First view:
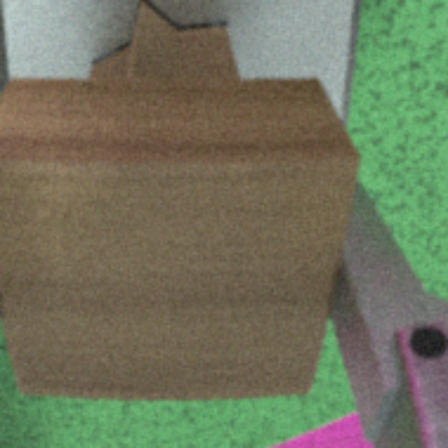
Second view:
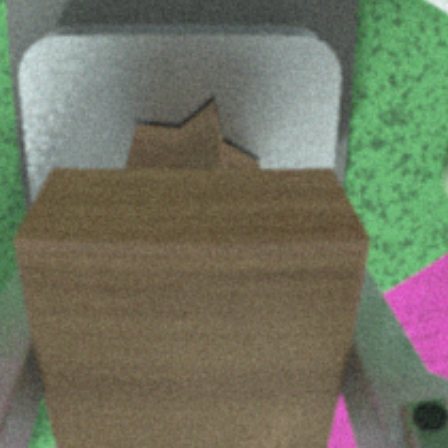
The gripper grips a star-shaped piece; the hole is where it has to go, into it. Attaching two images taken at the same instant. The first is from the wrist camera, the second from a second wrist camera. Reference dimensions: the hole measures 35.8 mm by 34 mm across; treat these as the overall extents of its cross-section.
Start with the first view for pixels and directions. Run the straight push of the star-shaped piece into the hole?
Yes. It's lined up and straight, so push it straight in.
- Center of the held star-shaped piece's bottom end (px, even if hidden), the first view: x=165, y=65
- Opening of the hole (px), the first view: x=165, y=63
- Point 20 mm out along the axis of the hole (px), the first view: x=165, y=101
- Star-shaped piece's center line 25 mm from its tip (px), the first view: x=165, y=114
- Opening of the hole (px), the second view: x=191, y=158
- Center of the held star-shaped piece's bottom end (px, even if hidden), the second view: x=192, y=160
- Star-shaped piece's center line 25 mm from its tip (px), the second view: x=192, y=204
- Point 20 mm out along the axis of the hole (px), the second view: x=191, y=192
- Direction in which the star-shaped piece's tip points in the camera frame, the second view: [0.00, -0.27, 0.96]
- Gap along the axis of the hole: 1.2 mm
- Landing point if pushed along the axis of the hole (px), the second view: x=192, y=158
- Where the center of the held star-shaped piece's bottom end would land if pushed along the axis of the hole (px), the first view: x=165, y=63

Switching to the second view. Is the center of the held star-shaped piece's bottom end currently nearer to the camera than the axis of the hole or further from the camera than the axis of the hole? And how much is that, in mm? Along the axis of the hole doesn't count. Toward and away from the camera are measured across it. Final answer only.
0.0 mm
